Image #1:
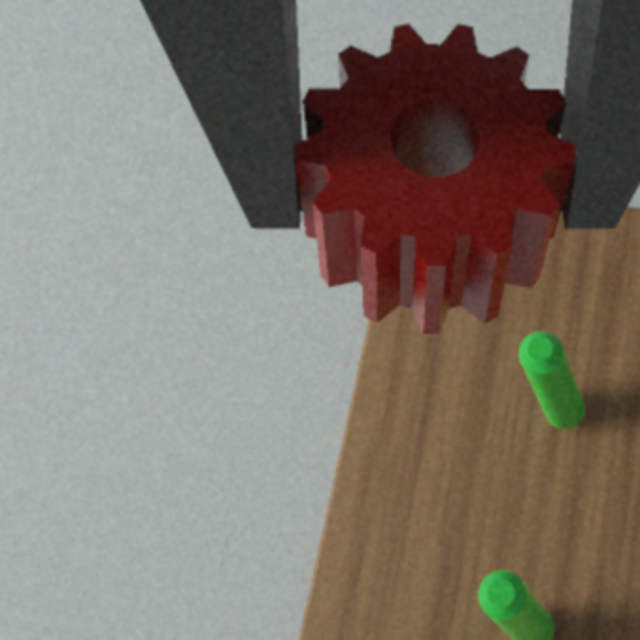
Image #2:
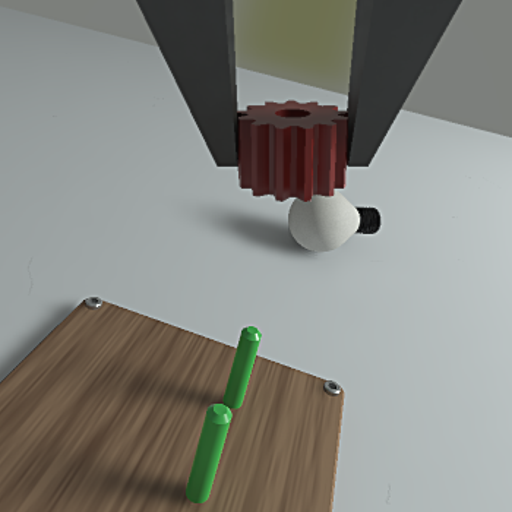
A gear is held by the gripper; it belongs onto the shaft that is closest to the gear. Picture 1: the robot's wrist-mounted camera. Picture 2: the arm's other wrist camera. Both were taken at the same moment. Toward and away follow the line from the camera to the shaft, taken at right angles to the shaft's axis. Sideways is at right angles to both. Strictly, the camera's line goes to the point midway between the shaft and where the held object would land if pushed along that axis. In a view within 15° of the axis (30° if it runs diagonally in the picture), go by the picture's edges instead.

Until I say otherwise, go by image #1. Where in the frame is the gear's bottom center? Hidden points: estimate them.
[429, 217]

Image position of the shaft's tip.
[539, 348]

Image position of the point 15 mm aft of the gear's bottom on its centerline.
[434, 147]

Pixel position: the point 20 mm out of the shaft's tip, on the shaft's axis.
[519, 299]

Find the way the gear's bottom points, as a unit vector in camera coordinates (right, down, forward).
[0.00, 0.46, 0.89]

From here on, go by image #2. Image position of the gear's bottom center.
[291, 180]

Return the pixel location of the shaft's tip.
[220, 409]

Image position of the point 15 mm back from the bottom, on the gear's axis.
[292, 121]

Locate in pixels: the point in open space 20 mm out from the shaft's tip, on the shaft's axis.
[236, 349]

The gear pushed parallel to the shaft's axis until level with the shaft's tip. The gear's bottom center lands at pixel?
[233, 387]

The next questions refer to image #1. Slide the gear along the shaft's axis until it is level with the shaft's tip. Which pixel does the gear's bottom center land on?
[523, 404]

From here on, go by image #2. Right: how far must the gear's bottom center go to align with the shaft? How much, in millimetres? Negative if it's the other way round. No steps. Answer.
-2

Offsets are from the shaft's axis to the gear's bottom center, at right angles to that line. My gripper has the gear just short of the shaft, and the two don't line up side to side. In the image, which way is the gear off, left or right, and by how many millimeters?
Right, 2 mm

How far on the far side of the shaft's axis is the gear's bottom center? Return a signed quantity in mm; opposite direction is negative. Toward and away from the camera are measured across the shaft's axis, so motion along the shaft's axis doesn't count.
9

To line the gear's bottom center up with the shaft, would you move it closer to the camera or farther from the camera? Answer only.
Closer

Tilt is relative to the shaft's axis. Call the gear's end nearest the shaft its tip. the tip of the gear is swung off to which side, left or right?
right

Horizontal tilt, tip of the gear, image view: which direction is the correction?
Left

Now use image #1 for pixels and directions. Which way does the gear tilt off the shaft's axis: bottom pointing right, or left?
Left

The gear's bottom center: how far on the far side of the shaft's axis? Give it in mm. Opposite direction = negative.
-7

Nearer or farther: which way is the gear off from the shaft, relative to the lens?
Nearer

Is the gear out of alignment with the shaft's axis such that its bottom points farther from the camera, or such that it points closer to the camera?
Farther

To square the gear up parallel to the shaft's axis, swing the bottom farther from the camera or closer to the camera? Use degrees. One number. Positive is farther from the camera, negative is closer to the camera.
-5
